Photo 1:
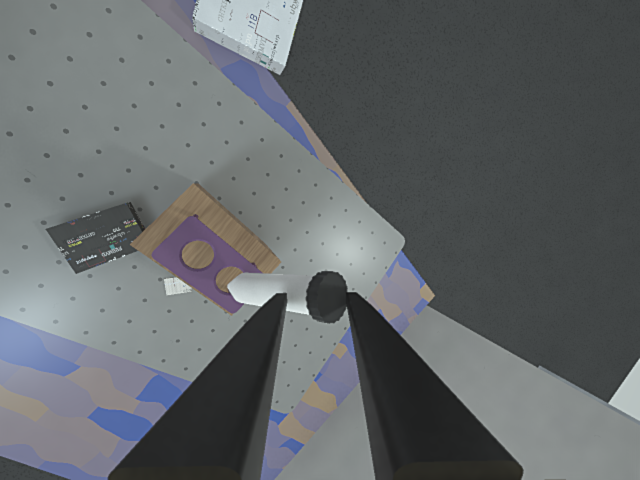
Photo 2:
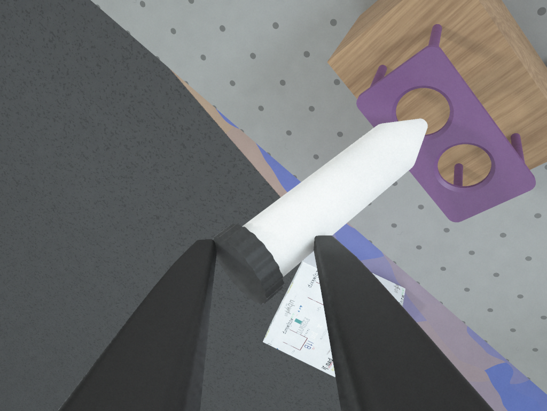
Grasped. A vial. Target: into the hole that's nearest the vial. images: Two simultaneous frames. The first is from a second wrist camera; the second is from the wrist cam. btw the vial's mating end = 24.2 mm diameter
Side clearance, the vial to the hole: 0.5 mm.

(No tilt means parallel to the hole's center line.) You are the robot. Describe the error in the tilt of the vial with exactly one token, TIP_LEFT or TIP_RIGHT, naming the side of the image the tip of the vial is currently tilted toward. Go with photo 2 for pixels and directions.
TIP_RIGHT

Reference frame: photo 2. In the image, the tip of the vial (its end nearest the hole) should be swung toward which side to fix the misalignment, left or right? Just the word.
left

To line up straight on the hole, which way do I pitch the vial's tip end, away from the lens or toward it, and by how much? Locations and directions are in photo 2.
Away from the lens, 12°

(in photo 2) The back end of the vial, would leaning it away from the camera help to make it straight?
No

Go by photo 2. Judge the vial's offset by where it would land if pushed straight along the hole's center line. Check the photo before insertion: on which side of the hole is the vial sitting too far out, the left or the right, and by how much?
The right, 0.9 mm
